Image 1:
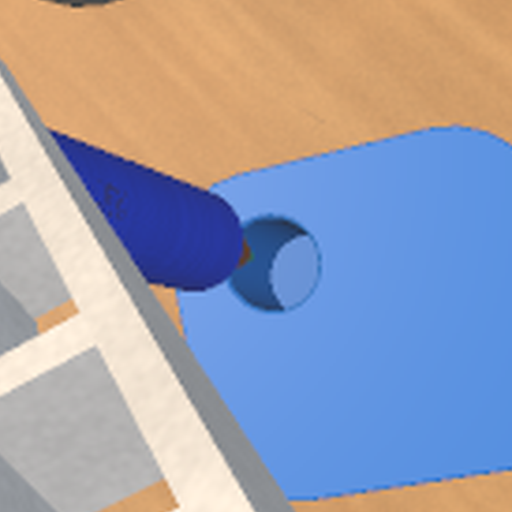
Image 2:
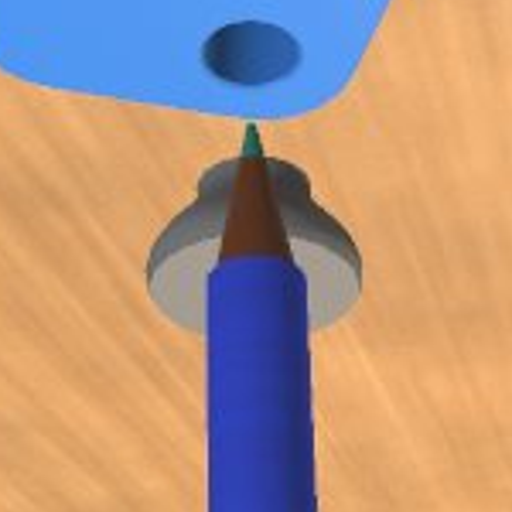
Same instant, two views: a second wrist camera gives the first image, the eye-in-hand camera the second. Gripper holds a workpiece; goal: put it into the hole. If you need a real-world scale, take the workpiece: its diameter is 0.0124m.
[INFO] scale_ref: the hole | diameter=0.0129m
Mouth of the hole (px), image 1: (271, 263)
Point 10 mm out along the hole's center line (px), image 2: (251, 117)
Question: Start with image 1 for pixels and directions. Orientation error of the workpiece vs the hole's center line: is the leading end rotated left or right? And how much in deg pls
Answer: Right, 1°
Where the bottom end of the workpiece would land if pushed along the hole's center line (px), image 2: (251, 56)
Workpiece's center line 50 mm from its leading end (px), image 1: (112, 216)
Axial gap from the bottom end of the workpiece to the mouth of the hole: 11 mm
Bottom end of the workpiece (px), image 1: (249, 256)
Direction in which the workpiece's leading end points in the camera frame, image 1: [0.48, 0.21, 0.85]
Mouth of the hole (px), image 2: (251, 56)
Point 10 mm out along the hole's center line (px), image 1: (252, 257)
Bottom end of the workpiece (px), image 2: (251, 125)
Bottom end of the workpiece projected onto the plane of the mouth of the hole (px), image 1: (271, 263)
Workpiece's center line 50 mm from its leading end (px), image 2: (261, 482)
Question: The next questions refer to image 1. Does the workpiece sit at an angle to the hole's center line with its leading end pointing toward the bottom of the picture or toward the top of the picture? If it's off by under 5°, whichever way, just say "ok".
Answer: ok
